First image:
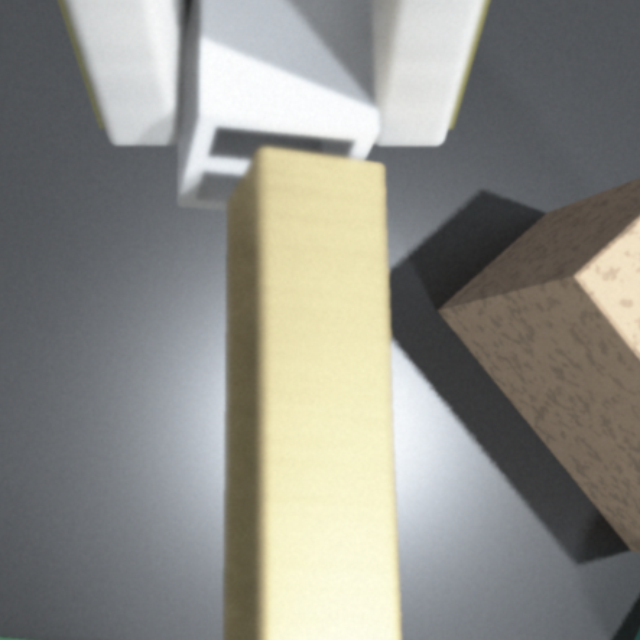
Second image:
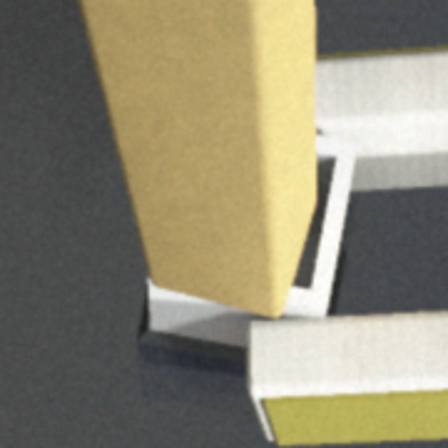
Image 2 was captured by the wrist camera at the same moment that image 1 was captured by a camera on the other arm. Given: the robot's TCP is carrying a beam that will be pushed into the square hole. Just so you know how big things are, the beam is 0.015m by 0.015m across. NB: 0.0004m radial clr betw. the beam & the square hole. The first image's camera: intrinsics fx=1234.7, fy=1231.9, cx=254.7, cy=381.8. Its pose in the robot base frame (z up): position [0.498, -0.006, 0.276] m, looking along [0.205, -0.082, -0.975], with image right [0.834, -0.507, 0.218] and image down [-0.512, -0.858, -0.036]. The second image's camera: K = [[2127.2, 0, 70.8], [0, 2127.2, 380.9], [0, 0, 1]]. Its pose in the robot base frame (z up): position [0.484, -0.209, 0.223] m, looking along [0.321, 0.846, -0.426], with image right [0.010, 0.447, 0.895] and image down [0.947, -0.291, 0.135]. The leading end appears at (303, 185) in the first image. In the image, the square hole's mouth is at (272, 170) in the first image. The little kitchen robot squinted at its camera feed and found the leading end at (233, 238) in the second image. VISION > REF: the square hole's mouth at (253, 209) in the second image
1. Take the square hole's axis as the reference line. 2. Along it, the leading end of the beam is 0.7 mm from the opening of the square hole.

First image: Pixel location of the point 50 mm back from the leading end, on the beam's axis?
(308, 619)
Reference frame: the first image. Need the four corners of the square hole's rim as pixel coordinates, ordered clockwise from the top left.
(215, 125), (357, 139), (323, 210), (195, 199)
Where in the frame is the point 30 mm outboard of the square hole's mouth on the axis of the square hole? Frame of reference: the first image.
(277, 415)
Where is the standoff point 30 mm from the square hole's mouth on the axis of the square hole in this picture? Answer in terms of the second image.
(264, 108)
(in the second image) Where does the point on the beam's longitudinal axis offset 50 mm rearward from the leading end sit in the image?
(209, 52)
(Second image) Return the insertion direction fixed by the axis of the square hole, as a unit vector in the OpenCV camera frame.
[0.05, 0.25, 0.97]
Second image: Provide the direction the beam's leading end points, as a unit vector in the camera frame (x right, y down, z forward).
[0.11, 0.26, 0.96]
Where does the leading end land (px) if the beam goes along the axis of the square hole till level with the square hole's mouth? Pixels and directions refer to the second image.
(233, 240)
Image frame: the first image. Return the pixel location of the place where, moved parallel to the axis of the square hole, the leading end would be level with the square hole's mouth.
(303, 180)
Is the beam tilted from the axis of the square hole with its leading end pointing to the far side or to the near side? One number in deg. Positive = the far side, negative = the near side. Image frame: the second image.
0
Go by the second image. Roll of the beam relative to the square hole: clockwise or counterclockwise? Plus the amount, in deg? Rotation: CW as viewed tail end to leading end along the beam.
Clockwise, 5°
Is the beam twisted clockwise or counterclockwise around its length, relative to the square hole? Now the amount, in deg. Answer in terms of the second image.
Clockwise, 5°
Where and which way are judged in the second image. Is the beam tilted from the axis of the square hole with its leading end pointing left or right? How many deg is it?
Right, 4°
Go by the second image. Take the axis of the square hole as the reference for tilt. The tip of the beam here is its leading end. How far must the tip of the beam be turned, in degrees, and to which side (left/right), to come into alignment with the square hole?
4 degrees, left
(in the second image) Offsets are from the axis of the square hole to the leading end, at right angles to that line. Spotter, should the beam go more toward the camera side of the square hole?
No
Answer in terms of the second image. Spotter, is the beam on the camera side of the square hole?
Yes
